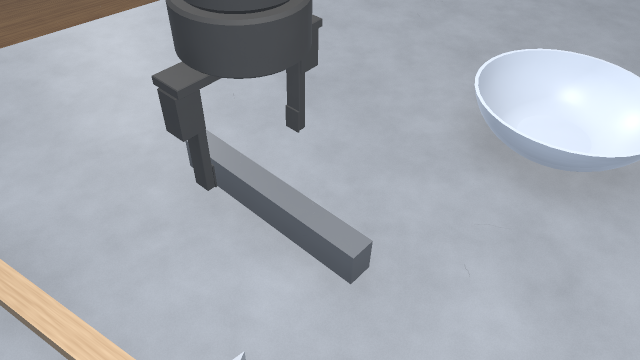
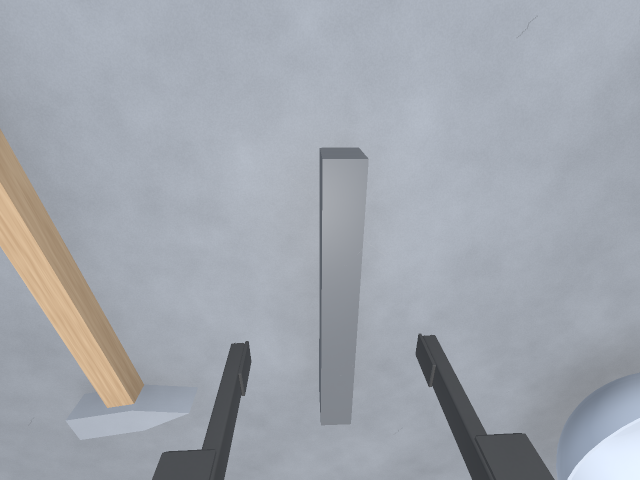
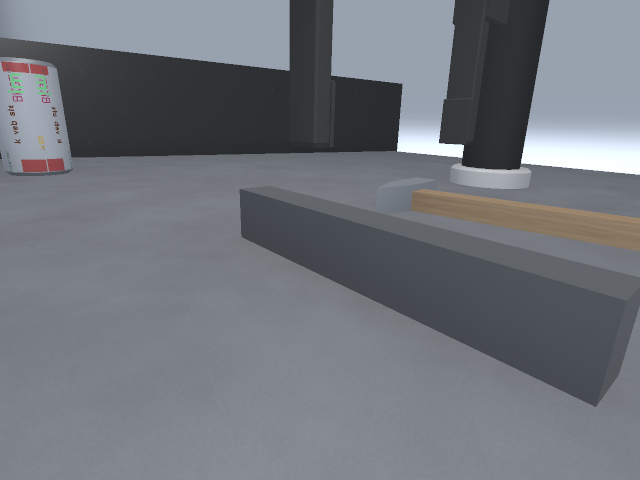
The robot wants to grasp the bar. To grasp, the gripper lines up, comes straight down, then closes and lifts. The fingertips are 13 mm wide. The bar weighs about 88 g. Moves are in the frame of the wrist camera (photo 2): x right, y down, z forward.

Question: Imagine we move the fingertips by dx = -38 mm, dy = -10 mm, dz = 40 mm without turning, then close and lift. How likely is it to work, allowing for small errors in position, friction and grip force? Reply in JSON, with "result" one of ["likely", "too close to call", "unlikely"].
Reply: {"result": "unlikely"}
